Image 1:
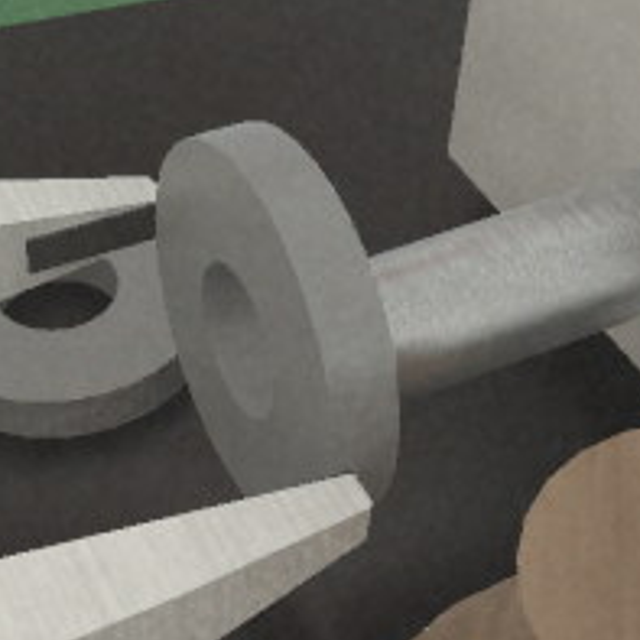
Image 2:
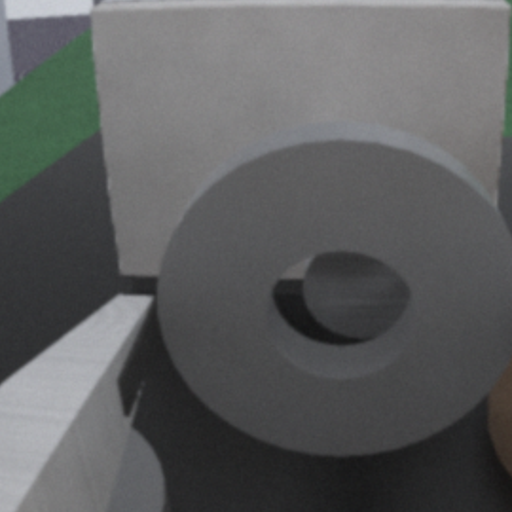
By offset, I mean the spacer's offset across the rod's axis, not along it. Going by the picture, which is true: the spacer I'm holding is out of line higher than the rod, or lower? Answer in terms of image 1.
higher
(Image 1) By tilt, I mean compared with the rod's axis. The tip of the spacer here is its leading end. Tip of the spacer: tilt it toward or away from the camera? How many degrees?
Toward, 2°
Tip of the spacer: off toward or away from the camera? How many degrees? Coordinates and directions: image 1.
Away, 2°
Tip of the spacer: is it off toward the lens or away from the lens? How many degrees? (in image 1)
Away from the lens, 2°
